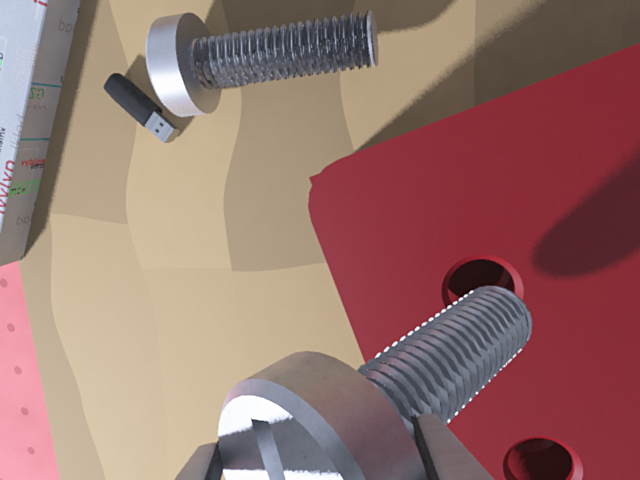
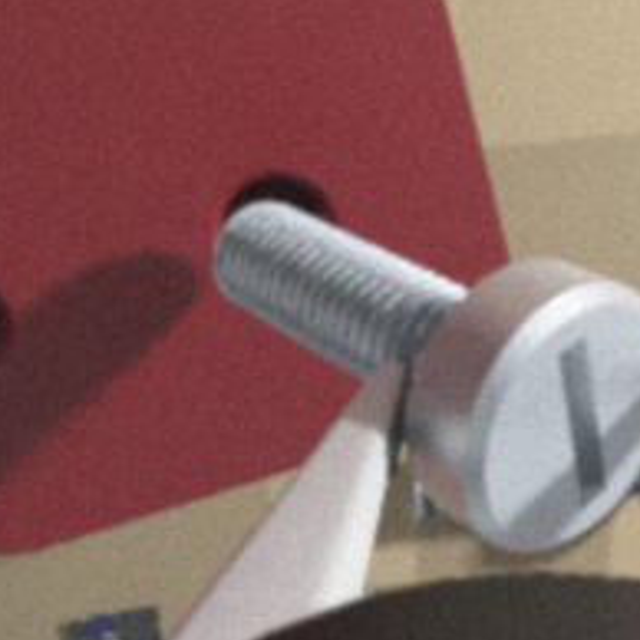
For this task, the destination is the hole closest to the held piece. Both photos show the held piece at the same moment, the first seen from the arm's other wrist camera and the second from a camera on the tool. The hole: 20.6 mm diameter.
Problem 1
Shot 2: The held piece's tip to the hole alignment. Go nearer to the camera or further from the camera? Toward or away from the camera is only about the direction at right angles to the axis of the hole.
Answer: Further

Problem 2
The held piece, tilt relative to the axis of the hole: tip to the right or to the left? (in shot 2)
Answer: Left

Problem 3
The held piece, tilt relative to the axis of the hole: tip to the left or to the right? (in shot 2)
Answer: Left
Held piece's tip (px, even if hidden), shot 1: (497, 318)
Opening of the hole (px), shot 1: (481, 292)
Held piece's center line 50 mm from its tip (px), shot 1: (396, 400)
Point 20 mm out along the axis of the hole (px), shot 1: (488, 315)
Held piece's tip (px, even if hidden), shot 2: (260, 253)
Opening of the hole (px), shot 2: (275, 229)
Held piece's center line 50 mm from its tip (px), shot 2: (429, 343)
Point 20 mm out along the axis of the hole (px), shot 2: (276, 266)
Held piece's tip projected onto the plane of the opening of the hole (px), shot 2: (260, 221)
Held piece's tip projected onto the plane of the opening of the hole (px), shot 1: (491, 297)

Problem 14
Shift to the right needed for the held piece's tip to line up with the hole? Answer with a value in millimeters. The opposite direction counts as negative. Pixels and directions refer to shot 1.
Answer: -2.2

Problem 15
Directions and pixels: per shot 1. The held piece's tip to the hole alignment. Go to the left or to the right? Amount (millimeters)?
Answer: Left, 2.2 mm
